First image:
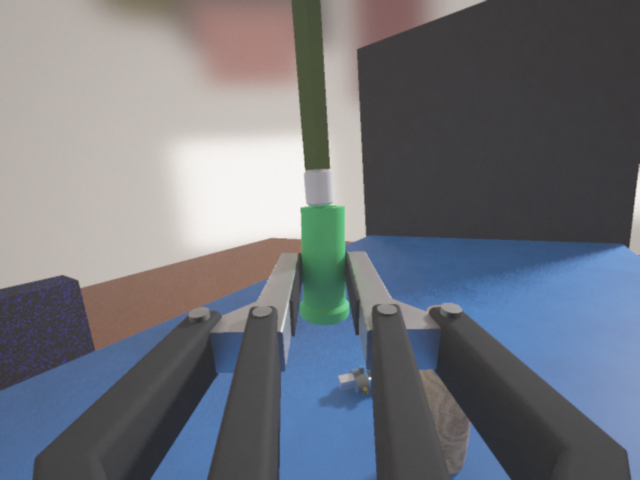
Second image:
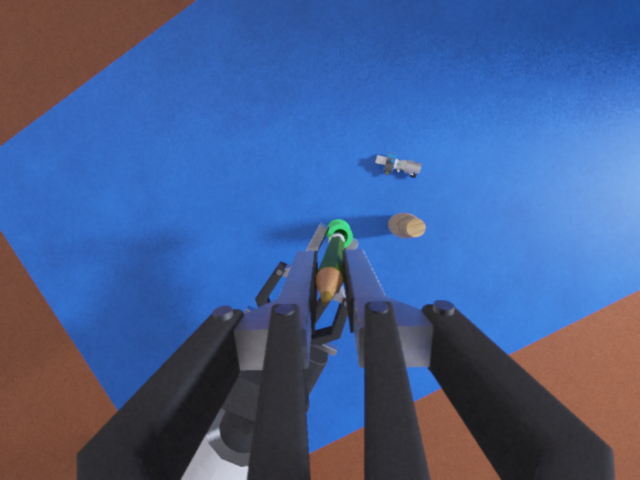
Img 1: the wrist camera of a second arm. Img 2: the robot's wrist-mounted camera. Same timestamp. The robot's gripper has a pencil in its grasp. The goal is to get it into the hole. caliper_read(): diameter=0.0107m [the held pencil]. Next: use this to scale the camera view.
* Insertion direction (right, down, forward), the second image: [0.03, -0.12, 0.99]
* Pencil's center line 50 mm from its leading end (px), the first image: (309, 56)
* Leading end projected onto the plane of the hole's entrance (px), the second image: (336, 240)

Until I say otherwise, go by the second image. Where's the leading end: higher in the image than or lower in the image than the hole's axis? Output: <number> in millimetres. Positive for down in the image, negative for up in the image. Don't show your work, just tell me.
2.8
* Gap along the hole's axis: 0.9 mm
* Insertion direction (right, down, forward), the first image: [0.02, 0.98, 0.18]
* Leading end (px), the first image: (319, 204)

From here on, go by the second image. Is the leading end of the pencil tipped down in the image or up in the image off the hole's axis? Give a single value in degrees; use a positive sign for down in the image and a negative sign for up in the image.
0
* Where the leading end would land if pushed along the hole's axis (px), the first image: (320, 207)
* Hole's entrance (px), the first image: (322, 206)
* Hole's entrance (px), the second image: (340, 236)

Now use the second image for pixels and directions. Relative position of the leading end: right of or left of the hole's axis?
Left

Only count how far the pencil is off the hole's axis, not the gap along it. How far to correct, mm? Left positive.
-2.3 mm

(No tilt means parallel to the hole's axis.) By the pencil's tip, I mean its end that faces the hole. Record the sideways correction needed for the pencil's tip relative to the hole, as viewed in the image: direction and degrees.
Left, 3°
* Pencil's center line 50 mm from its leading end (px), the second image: (334, 252)
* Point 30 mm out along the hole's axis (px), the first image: (320, 124)
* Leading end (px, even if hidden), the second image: (336, 240)

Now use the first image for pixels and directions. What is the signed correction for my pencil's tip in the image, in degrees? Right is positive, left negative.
-3°

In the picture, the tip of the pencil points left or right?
right
